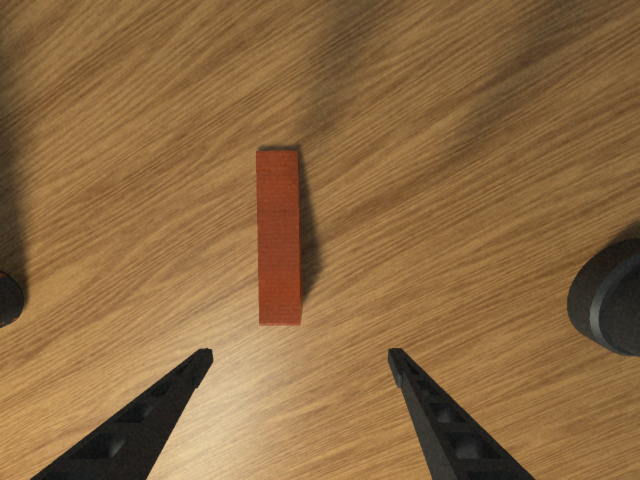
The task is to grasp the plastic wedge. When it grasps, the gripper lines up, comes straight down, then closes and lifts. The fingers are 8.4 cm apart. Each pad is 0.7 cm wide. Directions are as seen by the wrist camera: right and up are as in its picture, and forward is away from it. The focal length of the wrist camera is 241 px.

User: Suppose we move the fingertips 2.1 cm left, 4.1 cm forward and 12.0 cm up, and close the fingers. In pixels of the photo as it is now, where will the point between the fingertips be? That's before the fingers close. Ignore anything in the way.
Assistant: [273, 141]

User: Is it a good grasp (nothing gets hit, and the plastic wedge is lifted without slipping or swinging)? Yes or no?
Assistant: No

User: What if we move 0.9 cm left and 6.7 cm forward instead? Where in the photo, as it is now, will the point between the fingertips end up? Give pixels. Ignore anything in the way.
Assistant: [295, 312]

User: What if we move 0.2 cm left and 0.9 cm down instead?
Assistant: [295, 373]
